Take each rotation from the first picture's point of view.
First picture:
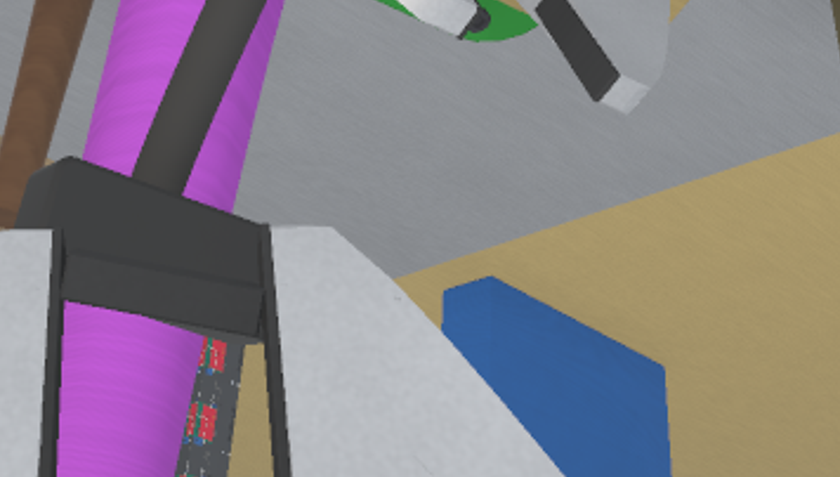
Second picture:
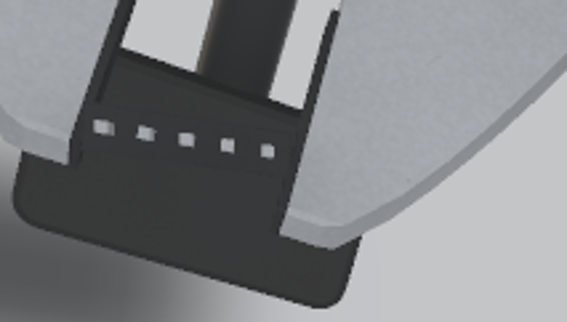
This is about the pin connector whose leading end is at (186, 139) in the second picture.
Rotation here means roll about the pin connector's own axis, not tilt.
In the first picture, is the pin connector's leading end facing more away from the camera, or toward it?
away

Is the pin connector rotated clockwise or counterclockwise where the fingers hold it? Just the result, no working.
clockwise

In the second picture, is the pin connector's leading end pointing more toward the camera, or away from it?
toward
